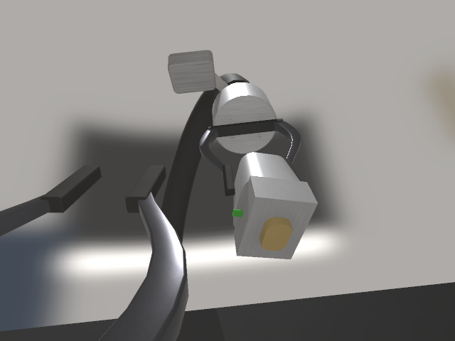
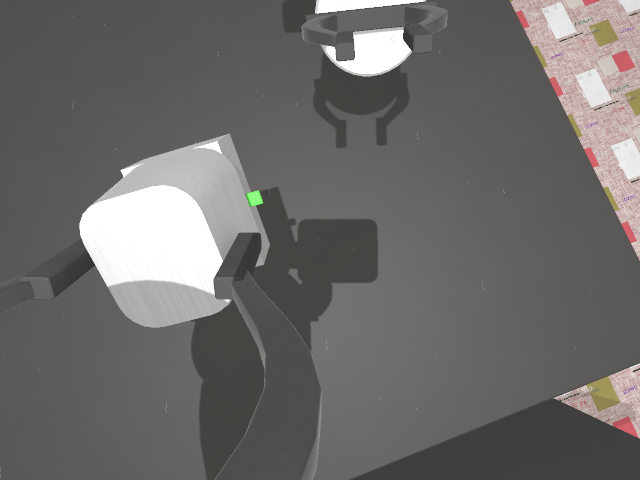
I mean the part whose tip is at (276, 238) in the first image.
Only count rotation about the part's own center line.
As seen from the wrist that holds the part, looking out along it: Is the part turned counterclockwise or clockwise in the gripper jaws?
counterclockwise
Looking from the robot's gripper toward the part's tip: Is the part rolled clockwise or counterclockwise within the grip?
counterclockwise
